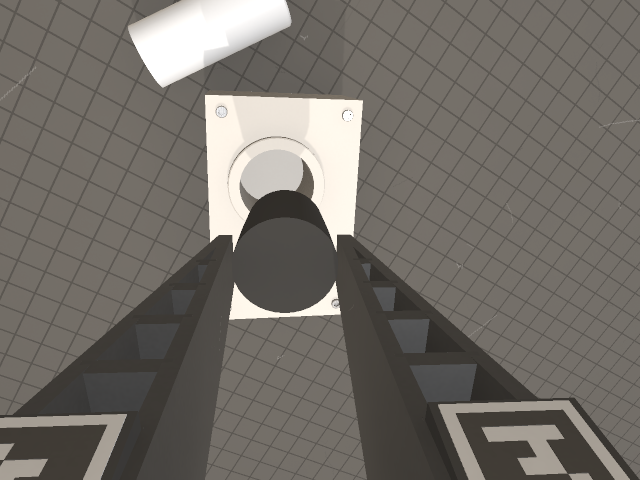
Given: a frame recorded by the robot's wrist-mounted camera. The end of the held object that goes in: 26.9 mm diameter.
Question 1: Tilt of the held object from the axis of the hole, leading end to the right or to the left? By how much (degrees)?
7° right
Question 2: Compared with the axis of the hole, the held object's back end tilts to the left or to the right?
Left
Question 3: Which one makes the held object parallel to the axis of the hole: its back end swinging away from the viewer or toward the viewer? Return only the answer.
Toward
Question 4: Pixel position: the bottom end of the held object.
(285, 226)
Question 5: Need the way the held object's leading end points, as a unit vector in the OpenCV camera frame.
[-0.07, -0.40, 0.91]
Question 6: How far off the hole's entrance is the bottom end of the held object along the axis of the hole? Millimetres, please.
Can't tell exactly when looking along the axis: about 15 to 33 mm. A side view would help.
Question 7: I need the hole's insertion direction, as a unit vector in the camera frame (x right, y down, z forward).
[-0.17, -0.34, 0.93]
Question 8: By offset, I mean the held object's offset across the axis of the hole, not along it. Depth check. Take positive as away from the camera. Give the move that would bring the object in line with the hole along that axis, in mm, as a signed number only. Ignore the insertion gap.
-6.5
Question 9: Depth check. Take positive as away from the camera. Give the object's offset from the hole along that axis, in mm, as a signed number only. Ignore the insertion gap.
+6.5
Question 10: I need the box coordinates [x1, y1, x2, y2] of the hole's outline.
[239, 149, 313, 222]
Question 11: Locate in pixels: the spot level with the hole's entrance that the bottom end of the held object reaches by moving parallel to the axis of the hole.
(278, 204)
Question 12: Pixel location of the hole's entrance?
(277, 186)
